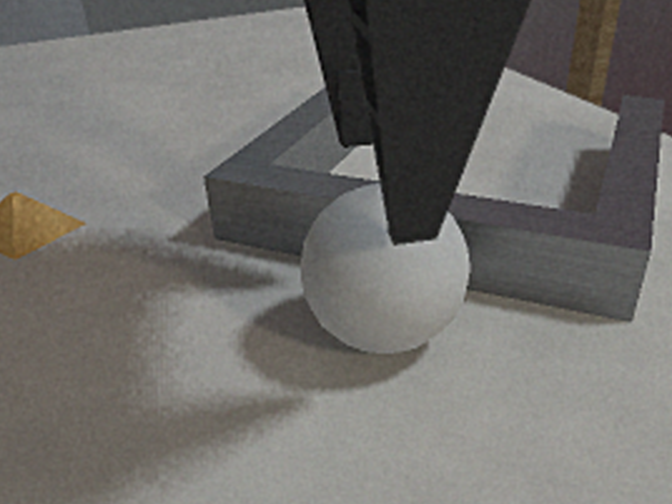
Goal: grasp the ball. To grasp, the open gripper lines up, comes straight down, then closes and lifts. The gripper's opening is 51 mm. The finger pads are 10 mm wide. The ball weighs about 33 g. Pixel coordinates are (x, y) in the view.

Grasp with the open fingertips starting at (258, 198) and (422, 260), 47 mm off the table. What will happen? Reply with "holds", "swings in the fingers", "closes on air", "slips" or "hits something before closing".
closes on air
